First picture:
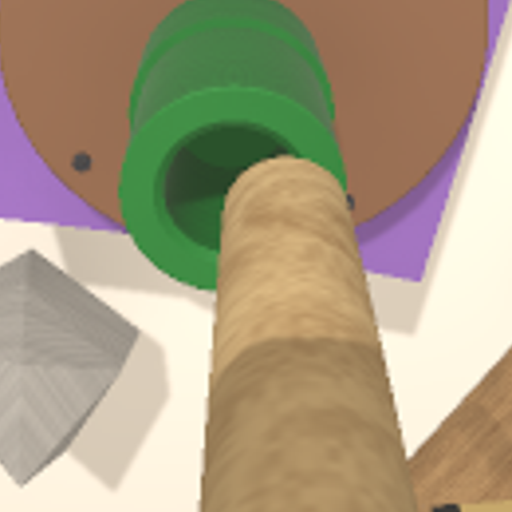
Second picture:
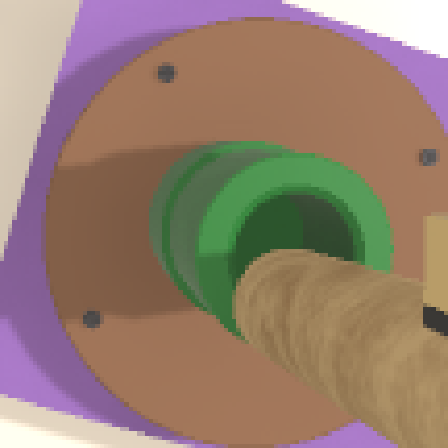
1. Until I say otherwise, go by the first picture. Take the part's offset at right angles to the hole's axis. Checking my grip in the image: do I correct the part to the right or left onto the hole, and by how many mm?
Left, 8.4 mm
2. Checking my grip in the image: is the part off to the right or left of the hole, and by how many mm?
Right, 8.4 mm
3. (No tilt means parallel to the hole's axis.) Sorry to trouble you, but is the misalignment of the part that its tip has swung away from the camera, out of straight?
Yes
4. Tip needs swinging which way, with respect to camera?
Toward the camera.
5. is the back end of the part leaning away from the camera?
no
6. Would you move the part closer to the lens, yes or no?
Yes
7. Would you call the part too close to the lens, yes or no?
No
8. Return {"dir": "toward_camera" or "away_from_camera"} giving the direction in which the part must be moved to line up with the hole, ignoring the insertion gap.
{"dir": "toward_camera"}
